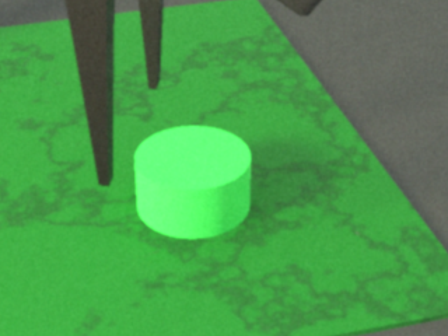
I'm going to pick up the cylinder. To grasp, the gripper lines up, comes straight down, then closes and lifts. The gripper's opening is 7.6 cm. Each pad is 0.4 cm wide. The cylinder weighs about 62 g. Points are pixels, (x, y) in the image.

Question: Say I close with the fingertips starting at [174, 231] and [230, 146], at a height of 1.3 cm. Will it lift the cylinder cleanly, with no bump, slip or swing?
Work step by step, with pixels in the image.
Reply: Way in: clear.
The fingers overlap it by 1.5 cm from their tips.
Width at the pads: 5.4 cm
Once gripped, the pads press on it about 5° from head-on.
Weight: about 62 g
Center of mass: [193, 180], 0.6 cm horizontally from the middle of where it's gripped
The pads can hold that.
Answer: Yes.
